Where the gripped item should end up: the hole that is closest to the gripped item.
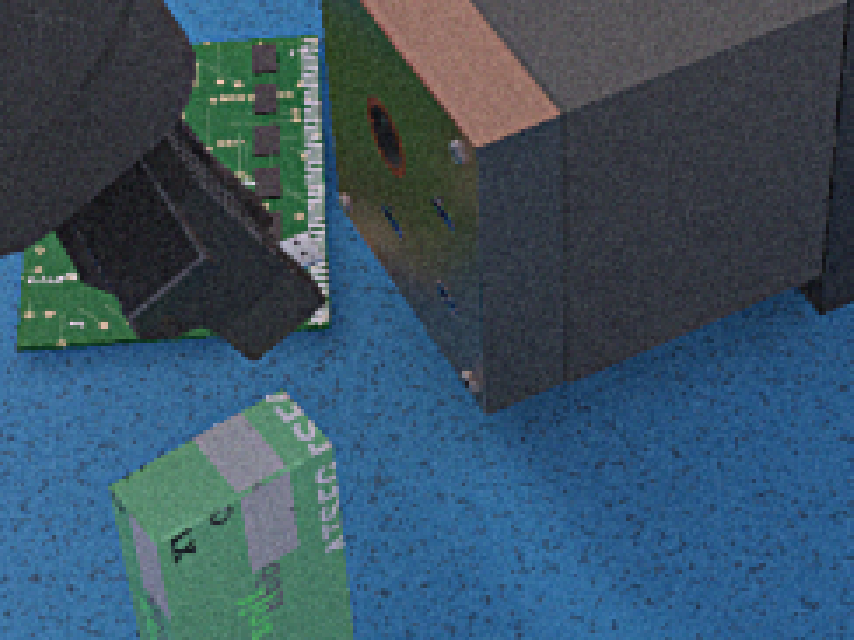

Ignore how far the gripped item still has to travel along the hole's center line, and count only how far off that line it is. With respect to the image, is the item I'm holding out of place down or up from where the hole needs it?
up
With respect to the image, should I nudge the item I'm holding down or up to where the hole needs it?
down
